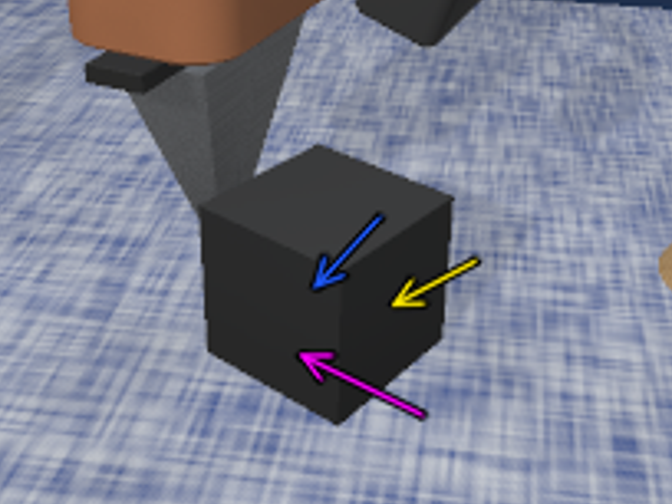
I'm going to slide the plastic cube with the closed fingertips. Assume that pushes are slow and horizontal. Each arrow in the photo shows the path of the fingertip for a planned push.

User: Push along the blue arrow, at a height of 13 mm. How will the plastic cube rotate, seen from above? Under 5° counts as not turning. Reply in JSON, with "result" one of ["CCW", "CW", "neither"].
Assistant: {"result": "CCW"}
